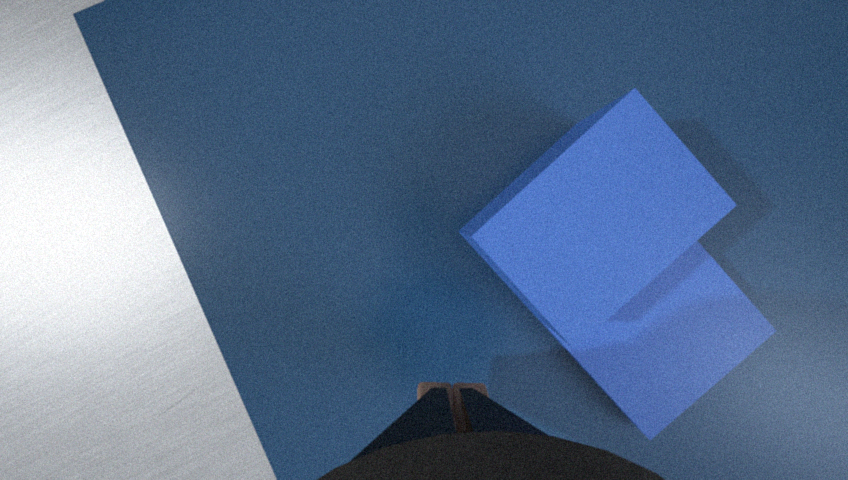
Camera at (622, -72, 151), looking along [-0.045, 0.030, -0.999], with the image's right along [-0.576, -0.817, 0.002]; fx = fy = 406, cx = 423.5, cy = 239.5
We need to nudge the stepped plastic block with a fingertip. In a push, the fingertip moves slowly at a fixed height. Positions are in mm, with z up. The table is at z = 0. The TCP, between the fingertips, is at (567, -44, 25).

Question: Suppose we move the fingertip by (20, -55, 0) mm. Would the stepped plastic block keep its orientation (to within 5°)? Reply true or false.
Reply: false

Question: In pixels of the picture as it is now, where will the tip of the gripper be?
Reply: (558, 258)

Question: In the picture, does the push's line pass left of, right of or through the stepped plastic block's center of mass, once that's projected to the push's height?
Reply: Left of it
